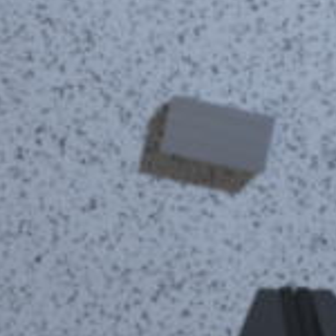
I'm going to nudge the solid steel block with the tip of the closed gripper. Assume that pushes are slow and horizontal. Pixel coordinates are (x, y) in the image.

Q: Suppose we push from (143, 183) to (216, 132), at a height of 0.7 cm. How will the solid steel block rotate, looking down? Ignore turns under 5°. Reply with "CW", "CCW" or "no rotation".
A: CW
